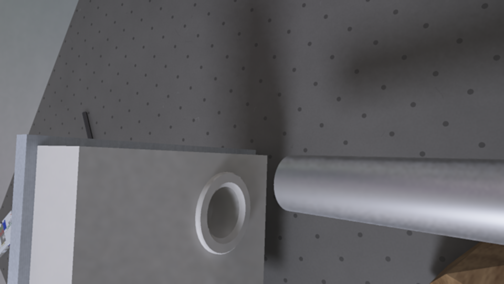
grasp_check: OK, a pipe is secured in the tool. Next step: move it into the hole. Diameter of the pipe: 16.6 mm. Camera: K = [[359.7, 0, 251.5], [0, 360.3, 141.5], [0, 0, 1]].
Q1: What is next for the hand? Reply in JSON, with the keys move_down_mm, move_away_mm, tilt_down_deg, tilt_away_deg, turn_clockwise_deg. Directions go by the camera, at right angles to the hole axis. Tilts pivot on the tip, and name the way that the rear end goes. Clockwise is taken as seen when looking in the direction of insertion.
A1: {"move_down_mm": 11.6, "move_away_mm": 2.9, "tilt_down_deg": -1, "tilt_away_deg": 9, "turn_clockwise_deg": 0}
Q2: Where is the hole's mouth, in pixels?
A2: (227, 212)
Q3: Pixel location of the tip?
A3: (291, 182)
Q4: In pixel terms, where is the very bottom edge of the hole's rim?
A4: (224, 239)
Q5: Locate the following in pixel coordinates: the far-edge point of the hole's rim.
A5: (242, 213)
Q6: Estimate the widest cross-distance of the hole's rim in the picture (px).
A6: 52 px
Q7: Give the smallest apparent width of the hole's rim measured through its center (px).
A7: 32 px
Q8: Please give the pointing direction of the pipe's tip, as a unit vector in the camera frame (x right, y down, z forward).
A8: [-0.72, 0.01, 0.69]
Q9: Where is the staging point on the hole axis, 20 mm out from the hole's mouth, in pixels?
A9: (278, 220)
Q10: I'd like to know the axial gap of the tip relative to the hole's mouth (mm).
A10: 25 mm
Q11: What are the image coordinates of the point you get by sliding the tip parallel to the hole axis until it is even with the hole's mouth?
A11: (226, 177)
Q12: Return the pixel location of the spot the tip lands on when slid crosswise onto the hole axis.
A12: (293, 222)
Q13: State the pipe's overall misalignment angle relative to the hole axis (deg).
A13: 9°
